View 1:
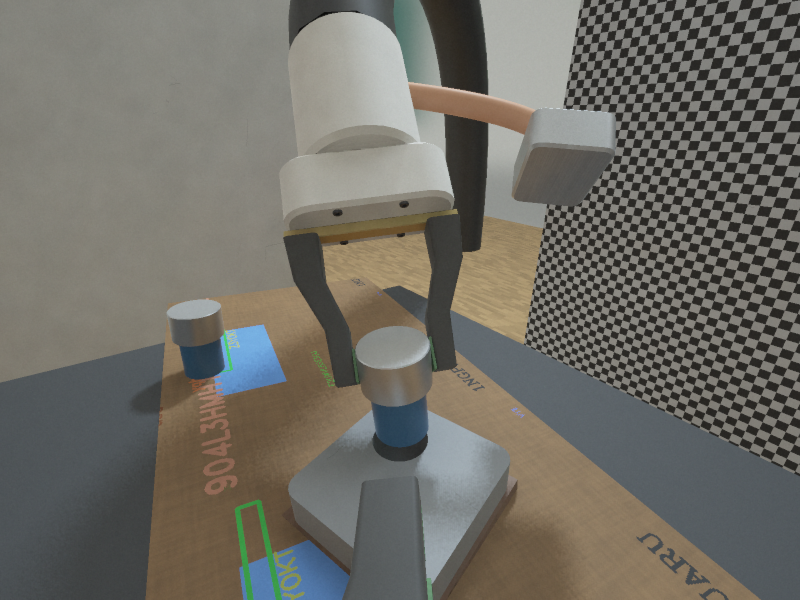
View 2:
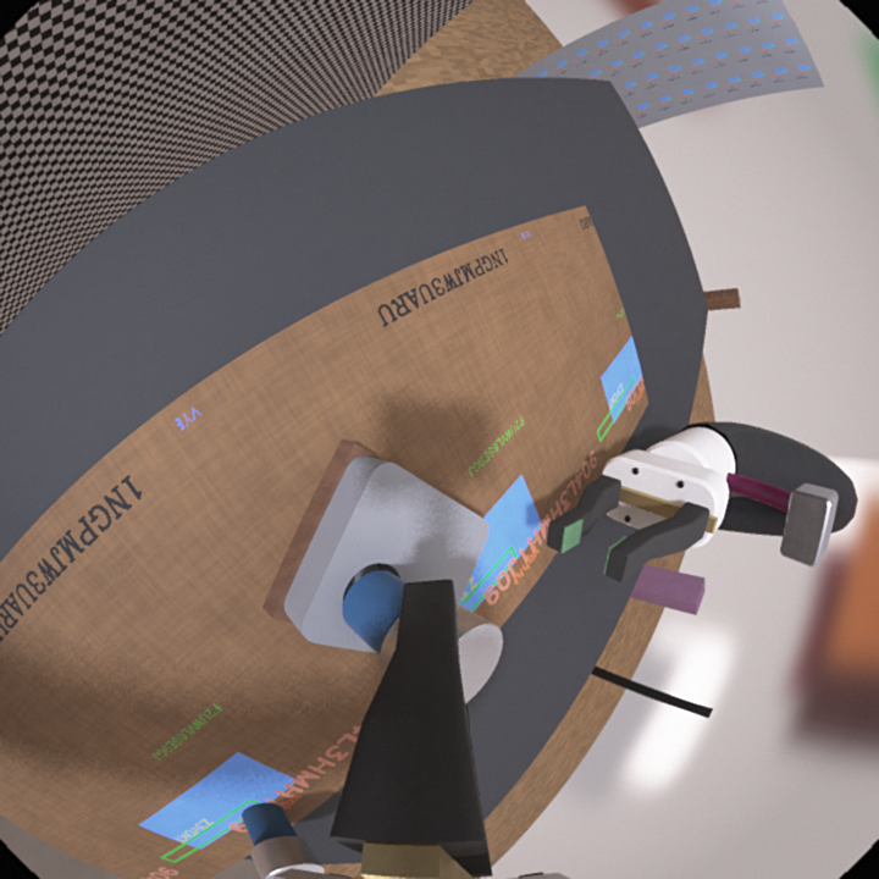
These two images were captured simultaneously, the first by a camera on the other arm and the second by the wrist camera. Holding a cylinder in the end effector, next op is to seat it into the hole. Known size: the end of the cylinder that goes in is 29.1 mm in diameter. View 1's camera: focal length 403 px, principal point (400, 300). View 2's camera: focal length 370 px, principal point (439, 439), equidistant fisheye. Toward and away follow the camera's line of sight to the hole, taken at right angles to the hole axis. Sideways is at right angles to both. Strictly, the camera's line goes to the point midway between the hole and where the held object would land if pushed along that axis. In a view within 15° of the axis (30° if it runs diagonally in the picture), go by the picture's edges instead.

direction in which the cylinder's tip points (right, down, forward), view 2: [-0.68, -0.15, 0.71]
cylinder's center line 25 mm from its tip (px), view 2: (411, 632)
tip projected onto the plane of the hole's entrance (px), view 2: (365, 596)
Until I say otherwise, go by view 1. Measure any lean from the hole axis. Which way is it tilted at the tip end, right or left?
right
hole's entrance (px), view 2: (373, 595)
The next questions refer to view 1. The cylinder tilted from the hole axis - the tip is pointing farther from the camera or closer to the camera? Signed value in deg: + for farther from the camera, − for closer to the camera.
0
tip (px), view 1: (401, 426)
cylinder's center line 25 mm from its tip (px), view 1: (397, 390)
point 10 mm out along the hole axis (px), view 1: (399, 425)
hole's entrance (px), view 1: (400, 439)
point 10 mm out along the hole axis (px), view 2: (387, 605)
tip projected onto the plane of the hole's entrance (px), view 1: (402, 433)
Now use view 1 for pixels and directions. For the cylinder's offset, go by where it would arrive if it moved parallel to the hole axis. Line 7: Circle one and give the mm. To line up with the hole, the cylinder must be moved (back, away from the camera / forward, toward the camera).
Forward, toward the camera, 4 mm
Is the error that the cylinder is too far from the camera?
Yes
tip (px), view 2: (372, 601)
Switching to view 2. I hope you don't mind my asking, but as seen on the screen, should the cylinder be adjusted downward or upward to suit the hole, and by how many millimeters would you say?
Upward, 2 mm
